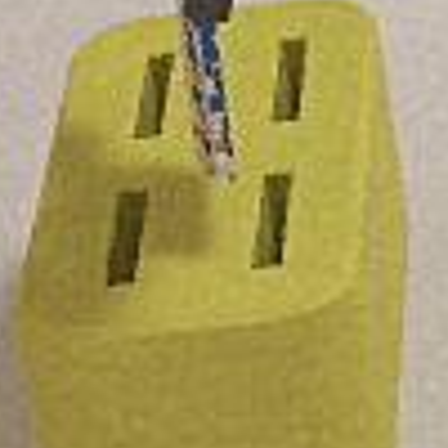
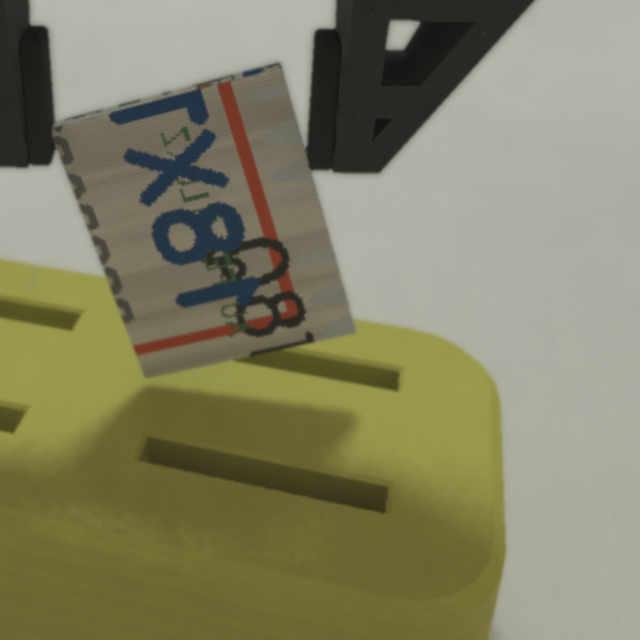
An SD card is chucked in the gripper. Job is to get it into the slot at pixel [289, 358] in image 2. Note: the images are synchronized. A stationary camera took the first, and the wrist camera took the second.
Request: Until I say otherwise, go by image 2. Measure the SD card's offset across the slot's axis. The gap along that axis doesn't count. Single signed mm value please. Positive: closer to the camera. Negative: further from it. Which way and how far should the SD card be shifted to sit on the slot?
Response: -6

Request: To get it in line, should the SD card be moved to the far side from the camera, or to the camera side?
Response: To the far side from the camera, 6 mm.

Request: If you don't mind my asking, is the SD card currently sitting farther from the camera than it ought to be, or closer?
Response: closer

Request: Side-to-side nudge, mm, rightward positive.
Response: 5 mm

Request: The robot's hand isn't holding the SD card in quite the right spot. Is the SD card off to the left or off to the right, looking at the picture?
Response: It's off to the left.

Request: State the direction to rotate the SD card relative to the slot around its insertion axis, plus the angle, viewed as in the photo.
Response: clockwise, 13°

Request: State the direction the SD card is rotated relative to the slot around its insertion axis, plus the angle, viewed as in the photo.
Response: counterclockwise, 13°

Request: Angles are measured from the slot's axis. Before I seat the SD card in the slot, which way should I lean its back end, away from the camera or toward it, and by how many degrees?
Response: Toward the camera, by 2 degrees.

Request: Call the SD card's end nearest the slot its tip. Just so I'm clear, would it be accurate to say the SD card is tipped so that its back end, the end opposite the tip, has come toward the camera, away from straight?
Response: No

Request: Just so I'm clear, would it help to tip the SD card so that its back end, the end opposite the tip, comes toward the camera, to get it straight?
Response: Yes

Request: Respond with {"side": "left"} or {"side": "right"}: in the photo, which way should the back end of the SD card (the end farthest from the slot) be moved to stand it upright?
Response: {"side": "right"}

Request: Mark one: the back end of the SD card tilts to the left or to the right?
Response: left
